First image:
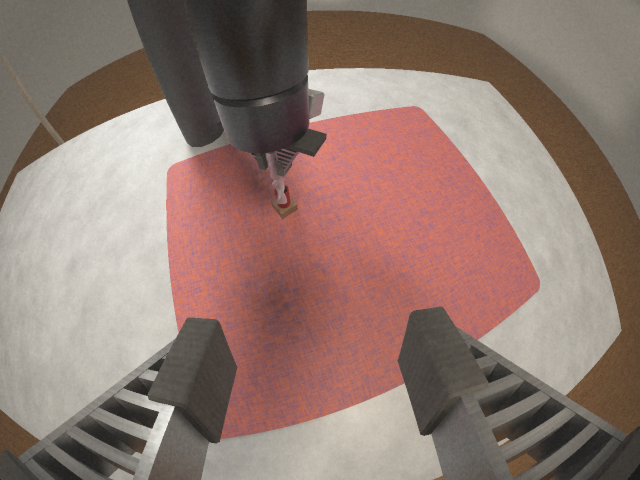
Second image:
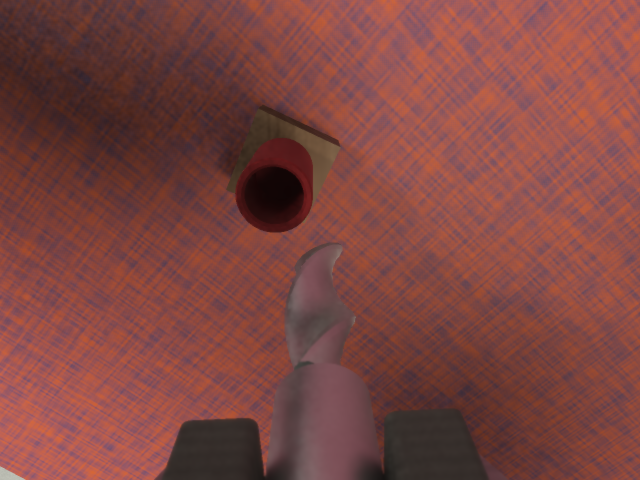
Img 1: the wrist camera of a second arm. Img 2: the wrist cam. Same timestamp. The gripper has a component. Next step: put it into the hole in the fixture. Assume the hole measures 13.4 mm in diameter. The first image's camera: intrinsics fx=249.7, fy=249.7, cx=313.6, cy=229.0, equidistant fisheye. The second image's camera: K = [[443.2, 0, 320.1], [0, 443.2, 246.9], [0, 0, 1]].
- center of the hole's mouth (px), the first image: (281, 189)
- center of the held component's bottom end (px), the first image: (281, 202)
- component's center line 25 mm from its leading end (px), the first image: (279, 189)
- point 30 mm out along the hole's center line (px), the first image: (278, 173)
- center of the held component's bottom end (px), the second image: (318, 258)
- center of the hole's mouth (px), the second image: (274, 196)
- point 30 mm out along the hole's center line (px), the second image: (258, 248)
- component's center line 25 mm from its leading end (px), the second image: (319, 312)
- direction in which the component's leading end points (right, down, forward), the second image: [-0.02, -0.37, 0.93]
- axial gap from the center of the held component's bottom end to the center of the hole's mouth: 0 mm
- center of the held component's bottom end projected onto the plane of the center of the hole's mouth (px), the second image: (318, 258)
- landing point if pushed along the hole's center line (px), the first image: (281, 202)
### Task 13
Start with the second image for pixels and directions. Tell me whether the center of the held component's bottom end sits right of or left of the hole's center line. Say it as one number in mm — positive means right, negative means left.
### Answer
11
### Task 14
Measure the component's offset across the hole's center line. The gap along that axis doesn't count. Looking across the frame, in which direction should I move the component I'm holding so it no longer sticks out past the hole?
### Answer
To the left.
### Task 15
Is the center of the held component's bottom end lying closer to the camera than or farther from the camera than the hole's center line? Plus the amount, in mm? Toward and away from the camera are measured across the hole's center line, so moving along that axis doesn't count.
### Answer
14 mm farther
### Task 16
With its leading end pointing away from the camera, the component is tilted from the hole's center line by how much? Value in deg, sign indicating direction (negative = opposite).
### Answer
1
